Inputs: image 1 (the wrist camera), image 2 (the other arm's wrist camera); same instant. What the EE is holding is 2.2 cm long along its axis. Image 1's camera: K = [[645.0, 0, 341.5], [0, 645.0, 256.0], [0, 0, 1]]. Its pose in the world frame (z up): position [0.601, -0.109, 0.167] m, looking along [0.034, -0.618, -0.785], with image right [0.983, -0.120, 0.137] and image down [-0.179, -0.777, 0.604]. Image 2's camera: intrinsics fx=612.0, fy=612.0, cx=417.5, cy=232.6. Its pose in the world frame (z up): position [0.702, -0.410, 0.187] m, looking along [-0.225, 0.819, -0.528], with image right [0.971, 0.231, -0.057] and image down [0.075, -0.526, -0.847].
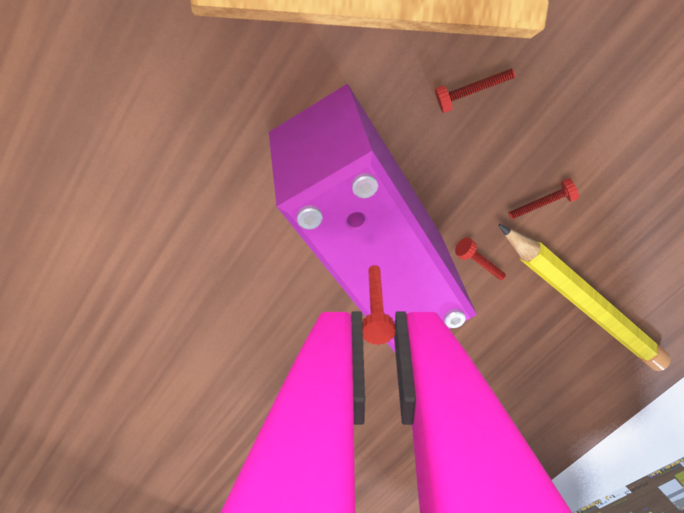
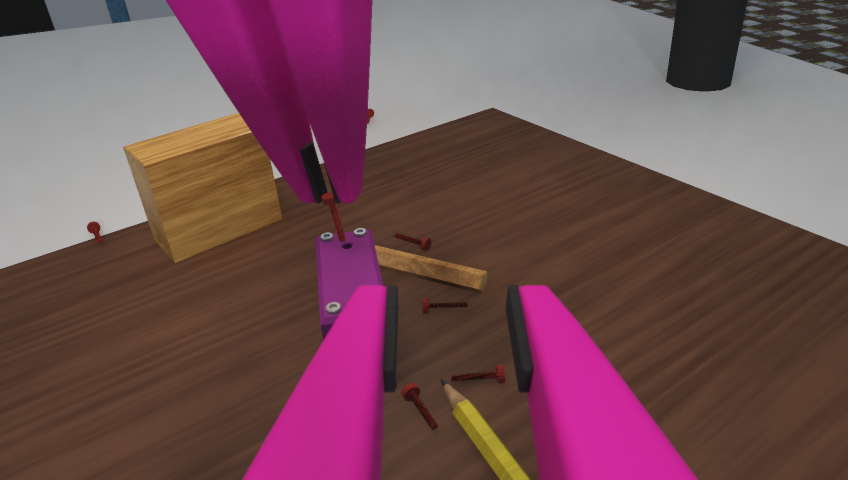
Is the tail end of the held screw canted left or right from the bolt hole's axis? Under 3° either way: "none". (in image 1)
Left

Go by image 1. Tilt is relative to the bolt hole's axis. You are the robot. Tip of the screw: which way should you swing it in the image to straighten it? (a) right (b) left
b

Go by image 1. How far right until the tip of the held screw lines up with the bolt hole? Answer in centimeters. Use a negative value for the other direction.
-0.10

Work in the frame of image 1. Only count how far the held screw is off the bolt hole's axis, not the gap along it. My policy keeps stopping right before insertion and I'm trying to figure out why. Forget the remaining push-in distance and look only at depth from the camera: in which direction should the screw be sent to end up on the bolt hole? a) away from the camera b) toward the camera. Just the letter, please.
b
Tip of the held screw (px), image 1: [374, 269]
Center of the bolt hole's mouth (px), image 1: [356, 221]
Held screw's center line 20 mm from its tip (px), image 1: [378, 328]
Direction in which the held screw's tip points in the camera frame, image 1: [0.00, -0.61, 0.79]
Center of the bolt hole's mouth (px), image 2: [347, 245]
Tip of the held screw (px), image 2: [342, 240]
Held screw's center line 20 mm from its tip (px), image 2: [330, 198]
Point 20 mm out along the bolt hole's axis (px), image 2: [341, 206]
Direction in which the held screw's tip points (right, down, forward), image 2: [0.18, 0.86, 0.48]
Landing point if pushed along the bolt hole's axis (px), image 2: [345, 257]
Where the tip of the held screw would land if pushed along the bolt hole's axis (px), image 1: [368, 248]
